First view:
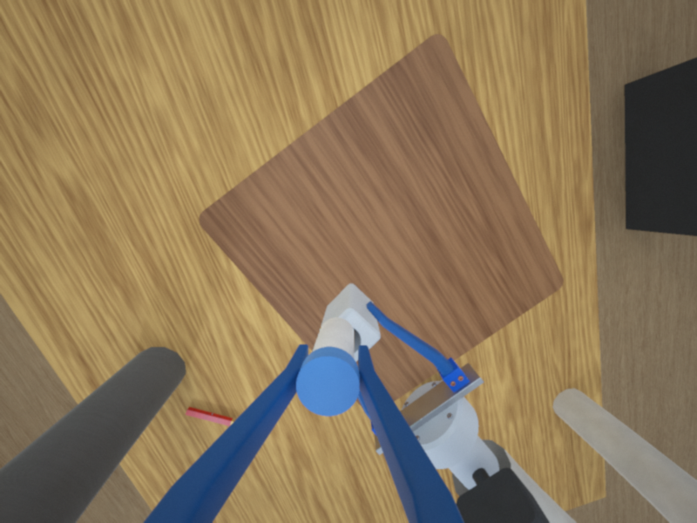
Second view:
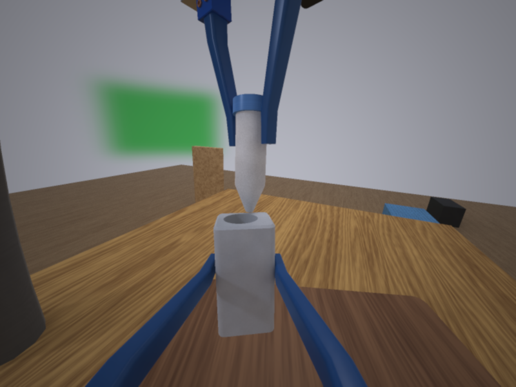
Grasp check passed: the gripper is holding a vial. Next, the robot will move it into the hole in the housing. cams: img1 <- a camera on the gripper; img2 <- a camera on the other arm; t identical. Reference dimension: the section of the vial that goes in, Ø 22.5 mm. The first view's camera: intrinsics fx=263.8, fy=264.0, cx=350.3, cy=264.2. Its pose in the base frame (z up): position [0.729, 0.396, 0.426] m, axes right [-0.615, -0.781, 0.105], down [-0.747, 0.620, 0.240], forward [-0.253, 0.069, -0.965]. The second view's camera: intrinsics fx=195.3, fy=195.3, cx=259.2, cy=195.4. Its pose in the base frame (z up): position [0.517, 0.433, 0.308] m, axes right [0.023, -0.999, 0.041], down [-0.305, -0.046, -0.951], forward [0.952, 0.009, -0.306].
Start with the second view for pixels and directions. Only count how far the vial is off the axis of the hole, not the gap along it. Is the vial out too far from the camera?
Yes
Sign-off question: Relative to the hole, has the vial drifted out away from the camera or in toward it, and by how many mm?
Out away from the camera, 13 mm
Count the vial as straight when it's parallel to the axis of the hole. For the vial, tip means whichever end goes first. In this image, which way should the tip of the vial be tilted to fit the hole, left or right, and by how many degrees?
Right, 2 degrees
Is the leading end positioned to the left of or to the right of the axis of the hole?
right
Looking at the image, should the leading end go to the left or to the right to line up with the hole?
left
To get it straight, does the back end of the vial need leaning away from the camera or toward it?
Toward the camera
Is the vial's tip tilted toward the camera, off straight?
Yes.
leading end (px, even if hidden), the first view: [338, 323]
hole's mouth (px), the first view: [345, 340]
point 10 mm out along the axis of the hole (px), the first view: [344, 347]
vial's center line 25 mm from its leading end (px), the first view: [336, 337]
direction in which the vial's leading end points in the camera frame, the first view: [0.01, -0.11, 0.99]
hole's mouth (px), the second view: [240, 218]
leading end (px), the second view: [249, 211]
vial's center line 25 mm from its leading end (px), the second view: [250, 178]
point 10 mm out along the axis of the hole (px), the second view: [240, 204]
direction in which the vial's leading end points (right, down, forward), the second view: [-0.03, 0.99, 0.13]
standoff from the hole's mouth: 1 mm
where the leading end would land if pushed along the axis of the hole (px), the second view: [249, 213]
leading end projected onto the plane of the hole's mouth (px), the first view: [338, 323]
